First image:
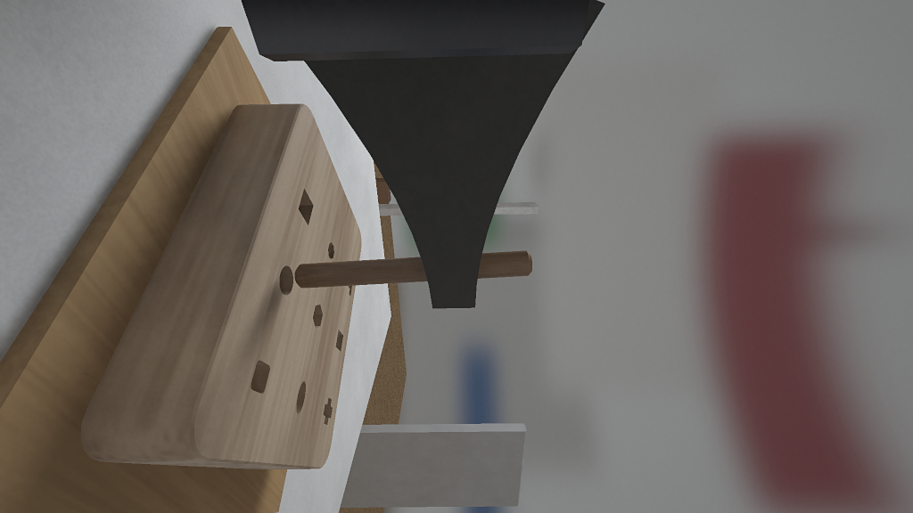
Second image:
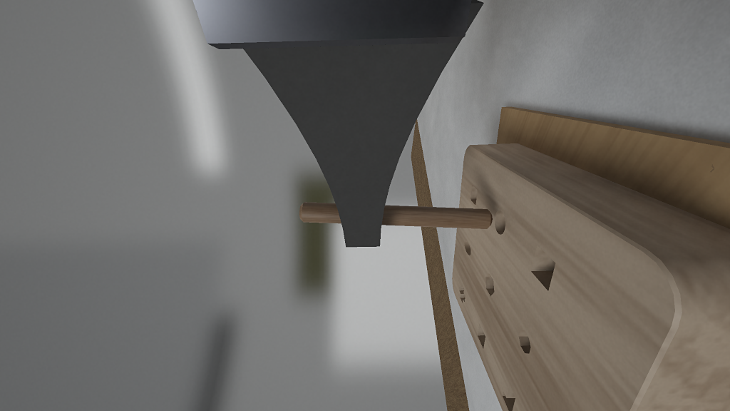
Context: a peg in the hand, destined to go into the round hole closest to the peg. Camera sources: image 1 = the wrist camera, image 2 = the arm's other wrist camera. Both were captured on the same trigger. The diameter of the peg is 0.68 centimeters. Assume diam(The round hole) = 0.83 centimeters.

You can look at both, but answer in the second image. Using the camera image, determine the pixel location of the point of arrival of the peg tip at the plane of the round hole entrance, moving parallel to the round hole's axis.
(501, 218)
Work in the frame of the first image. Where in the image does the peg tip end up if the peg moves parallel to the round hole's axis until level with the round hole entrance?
(284, 276)
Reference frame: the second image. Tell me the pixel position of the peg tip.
(489, 219)
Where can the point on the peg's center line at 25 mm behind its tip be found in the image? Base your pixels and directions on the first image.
(387, 271)
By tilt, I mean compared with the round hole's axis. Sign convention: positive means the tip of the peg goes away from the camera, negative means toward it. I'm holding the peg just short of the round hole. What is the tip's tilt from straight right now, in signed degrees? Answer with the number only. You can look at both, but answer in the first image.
3.6
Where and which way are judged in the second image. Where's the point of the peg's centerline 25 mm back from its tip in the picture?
(415, 216)
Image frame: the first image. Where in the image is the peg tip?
(299, 276)
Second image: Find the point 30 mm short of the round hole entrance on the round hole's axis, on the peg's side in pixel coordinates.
(411, 224)
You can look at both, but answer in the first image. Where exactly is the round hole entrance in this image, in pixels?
(286, 280)
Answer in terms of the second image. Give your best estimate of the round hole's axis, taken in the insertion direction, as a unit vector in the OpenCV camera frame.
[1.00, -0.03, -0.02]
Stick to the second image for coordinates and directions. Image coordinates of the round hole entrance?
(499, 222)
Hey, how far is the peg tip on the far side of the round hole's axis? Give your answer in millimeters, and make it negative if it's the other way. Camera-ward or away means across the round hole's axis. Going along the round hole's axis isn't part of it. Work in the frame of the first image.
-1.2
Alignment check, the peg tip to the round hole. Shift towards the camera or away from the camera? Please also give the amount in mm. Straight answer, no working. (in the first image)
away, 1.2 mm
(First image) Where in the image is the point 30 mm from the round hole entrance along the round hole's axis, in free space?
(393, 279)
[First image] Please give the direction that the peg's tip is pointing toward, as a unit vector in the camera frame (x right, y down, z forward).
[-1.00, 0.06, 0.07]
